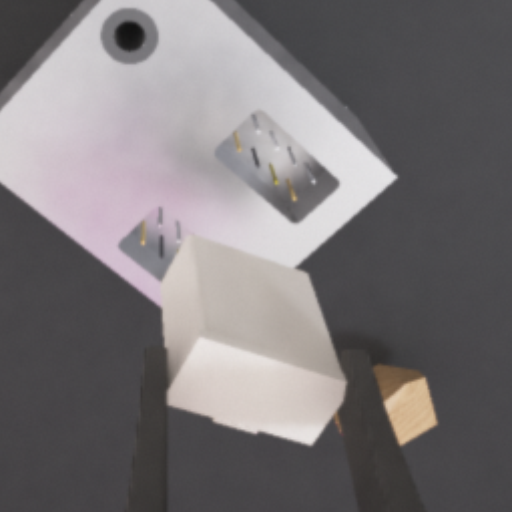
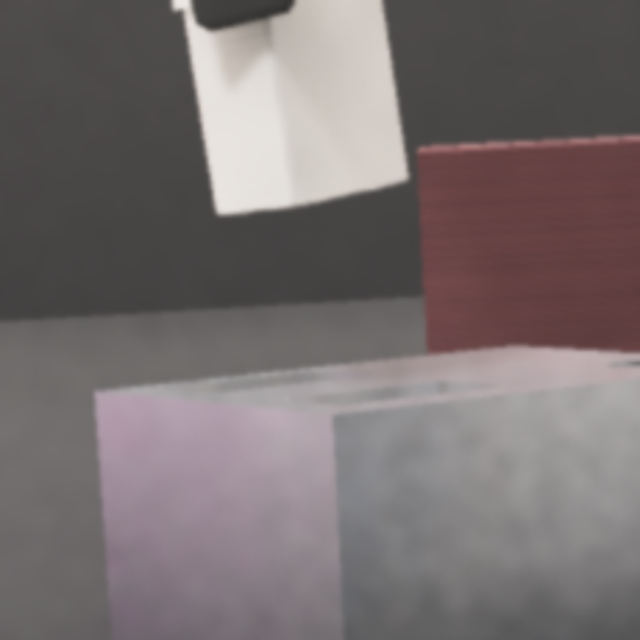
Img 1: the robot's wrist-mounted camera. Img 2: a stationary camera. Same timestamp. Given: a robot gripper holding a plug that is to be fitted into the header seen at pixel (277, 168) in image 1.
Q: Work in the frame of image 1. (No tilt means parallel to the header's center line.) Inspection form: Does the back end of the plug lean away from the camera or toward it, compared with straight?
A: The back end leans 5.9° away from the camera.
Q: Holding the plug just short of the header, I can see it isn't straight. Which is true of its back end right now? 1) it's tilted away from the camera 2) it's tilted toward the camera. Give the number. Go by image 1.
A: 1
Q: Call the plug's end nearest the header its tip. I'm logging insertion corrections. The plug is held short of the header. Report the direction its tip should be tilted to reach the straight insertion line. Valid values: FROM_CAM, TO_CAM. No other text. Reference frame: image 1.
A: FROM_CAM
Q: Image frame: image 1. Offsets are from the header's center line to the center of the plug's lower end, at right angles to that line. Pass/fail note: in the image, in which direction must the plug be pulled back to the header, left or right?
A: Right
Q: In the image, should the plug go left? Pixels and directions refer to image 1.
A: No
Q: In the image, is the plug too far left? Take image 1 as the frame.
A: Yes
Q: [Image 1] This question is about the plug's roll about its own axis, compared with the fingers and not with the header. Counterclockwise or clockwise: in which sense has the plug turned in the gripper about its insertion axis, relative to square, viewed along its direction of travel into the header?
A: Clockwise
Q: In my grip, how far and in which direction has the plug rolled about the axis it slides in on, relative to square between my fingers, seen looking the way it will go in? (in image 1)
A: 22.9° clockwise
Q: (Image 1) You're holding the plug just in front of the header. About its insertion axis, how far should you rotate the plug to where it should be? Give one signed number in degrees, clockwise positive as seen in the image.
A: +19.1°
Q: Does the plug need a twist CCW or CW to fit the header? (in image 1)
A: It needs a 19.1° twist CW.
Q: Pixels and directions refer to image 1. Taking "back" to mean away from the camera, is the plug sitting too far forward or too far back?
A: too far back
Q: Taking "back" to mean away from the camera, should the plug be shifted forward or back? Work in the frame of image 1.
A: forward
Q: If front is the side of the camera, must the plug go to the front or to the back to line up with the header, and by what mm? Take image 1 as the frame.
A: To the front, 9 mm.
